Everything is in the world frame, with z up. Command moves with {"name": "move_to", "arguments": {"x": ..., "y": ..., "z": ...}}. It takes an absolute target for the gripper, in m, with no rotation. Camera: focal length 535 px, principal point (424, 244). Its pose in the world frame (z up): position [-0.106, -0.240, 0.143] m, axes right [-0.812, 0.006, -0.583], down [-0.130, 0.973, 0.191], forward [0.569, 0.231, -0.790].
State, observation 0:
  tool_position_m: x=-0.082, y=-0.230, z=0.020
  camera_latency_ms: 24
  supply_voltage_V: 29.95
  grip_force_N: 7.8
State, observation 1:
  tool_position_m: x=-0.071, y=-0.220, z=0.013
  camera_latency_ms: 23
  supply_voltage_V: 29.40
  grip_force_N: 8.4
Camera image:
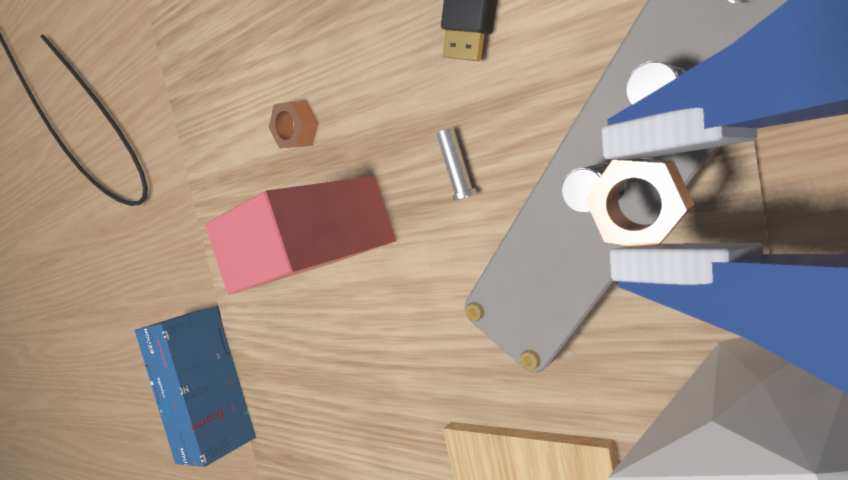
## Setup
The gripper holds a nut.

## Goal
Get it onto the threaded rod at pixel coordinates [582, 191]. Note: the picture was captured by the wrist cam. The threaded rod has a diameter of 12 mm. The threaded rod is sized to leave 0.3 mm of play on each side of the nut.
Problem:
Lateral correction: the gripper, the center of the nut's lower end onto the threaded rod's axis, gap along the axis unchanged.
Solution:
{"name": "move_to", "arguments": {"x": -0.056, "y": -0.221, "z": 0.013}}
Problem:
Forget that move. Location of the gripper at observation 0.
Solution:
x=-0.082, y=-0.230, z=0.020
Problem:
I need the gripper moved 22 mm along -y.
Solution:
{"name": "move_to", "arguments": {"x": -0.071, "y": -0.242, "z": 0.013}}
